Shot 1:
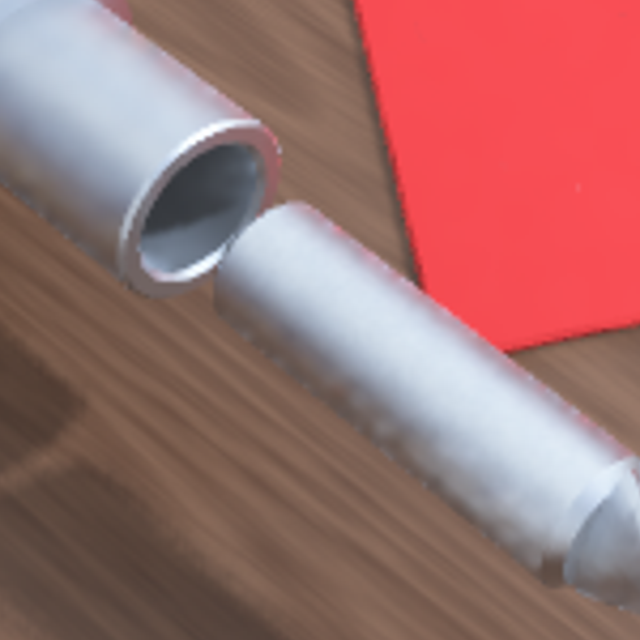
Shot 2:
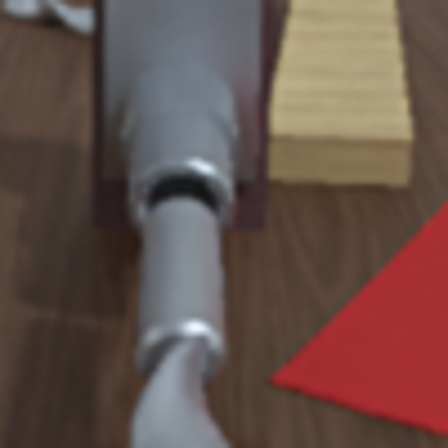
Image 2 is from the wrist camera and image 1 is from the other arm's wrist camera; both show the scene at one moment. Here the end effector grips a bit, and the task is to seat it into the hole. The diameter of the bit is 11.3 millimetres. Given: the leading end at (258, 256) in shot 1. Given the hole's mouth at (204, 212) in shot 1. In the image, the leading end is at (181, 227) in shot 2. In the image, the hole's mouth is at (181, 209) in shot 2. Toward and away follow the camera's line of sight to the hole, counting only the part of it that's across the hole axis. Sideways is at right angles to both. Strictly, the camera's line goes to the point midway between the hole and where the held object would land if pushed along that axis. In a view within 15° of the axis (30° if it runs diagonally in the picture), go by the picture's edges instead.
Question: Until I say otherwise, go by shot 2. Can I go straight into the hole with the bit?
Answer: Yes. It's lined up and straight, so slide it straight in.
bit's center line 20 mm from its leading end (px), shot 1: (433, 394)
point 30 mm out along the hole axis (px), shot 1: (466, 417)
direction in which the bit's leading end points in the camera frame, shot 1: [-0.74, -0.48, 0.46]
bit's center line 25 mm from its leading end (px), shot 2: (180, 310)
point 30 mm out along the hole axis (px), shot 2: (182, 304)
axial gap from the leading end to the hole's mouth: 0.0067 m
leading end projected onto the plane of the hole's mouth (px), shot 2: (180, 209)
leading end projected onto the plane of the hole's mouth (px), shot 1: (203, 213)
